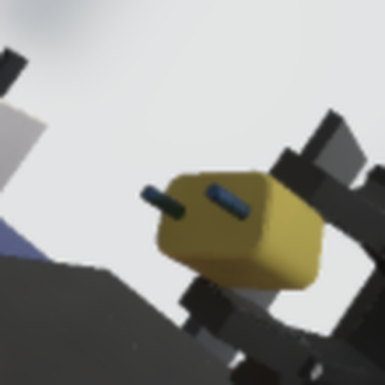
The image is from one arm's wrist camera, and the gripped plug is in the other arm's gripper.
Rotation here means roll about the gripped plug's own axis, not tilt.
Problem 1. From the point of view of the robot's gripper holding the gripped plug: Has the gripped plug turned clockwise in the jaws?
yes
